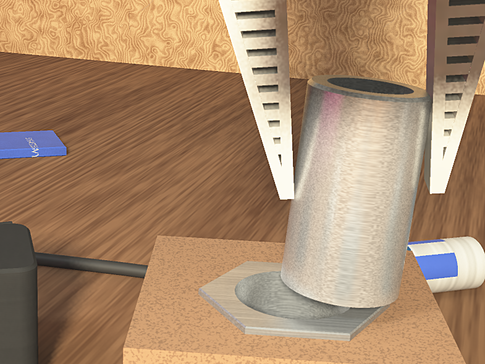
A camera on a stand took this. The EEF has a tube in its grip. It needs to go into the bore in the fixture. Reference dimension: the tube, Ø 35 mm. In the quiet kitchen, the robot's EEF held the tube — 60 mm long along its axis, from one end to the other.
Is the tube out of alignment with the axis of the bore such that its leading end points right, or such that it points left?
Left
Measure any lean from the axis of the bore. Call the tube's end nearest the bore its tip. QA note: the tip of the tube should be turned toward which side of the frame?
Right
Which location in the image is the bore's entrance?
[293, 293]
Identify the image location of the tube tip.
[339, 283]
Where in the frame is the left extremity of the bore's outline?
[235, 287]
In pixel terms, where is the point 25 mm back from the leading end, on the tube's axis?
[351, 203]
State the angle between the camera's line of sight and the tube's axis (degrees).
69
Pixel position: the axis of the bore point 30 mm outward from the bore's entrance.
[300, 198]
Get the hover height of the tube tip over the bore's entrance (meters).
0.0040
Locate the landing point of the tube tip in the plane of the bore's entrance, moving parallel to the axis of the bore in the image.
[338, 295]
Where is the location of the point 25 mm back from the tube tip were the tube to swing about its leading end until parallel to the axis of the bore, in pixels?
[346, 203]
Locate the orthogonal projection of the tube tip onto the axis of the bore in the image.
[294, 281]
